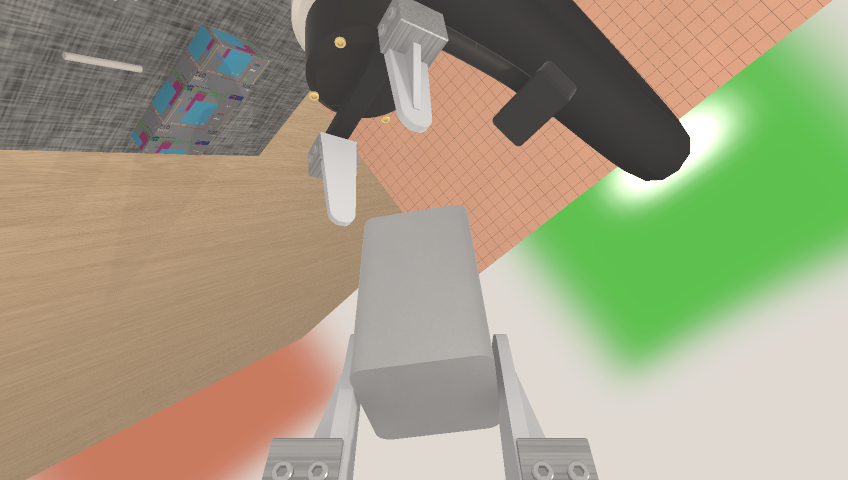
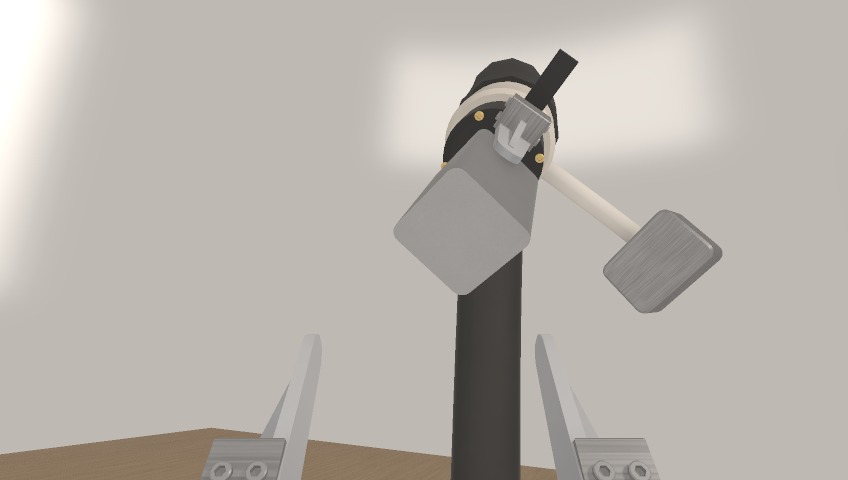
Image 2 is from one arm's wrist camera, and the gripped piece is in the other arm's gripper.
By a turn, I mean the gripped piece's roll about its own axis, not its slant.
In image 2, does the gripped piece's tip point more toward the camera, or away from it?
Toward
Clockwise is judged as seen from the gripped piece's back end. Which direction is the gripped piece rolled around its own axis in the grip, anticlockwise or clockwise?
Anticlockwise
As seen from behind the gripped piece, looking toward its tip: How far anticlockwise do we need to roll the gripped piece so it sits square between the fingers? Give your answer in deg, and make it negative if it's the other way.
-9
